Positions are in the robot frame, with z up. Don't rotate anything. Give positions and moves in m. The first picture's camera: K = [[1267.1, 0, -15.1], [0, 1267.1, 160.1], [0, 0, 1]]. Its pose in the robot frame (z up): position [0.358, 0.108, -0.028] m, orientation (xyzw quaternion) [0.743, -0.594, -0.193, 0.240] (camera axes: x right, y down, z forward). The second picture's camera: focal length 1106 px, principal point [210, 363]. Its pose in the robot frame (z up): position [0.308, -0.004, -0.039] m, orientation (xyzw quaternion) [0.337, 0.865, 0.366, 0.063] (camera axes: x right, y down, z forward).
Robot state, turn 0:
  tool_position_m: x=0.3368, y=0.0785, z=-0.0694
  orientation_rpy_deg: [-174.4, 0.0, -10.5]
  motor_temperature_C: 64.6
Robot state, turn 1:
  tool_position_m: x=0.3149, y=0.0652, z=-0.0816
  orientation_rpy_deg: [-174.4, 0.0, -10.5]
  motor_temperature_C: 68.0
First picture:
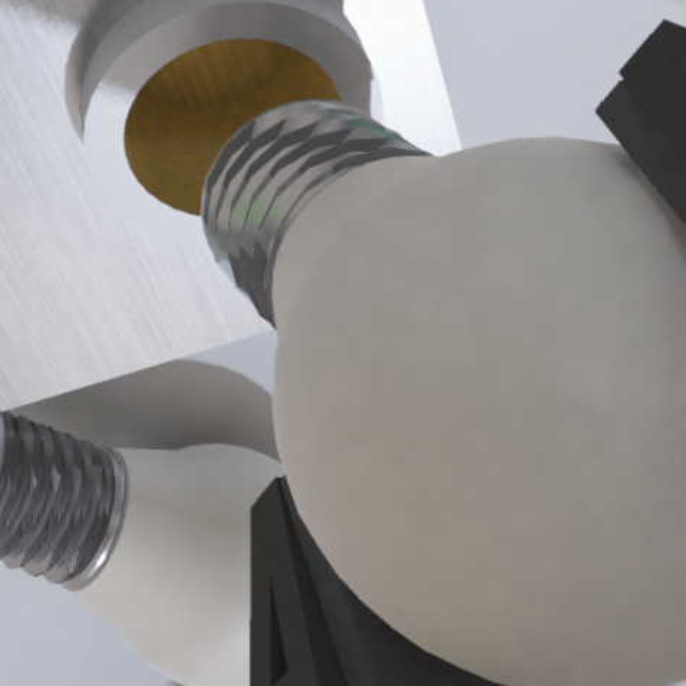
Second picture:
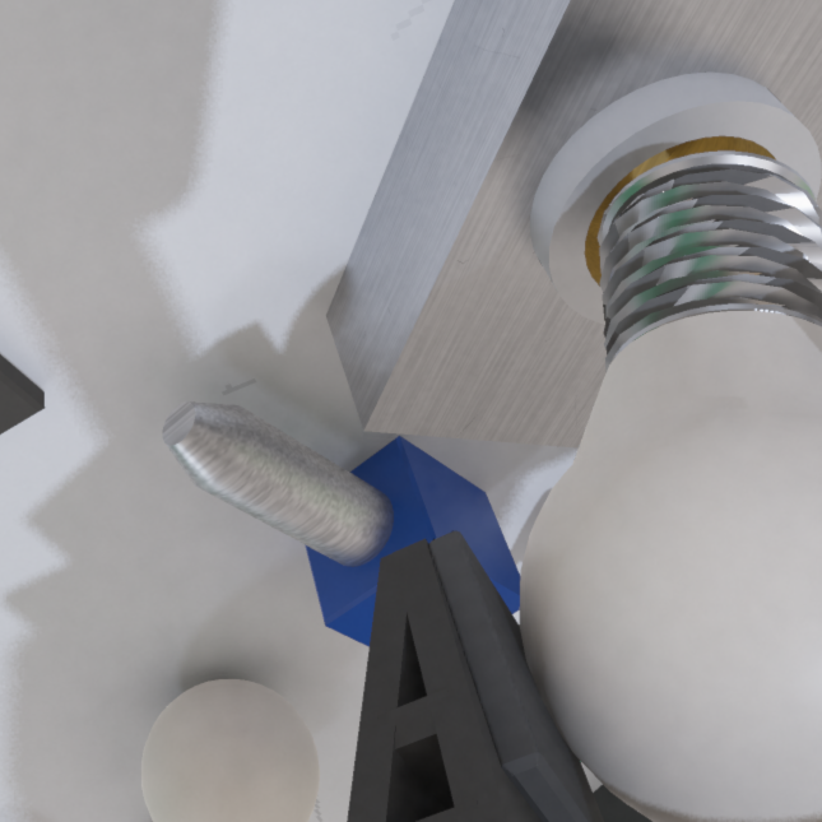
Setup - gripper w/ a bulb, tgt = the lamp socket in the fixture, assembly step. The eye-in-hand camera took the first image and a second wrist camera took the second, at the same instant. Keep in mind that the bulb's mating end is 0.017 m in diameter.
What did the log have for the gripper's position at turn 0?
x=0.3368, y=0.0785, z=-0.0694

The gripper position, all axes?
x=0.3149, y=0.0652, z=-0.0816

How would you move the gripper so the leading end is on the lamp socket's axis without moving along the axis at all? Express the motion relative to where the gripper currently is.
x=0.0012, y=0.0049, z=0.0000
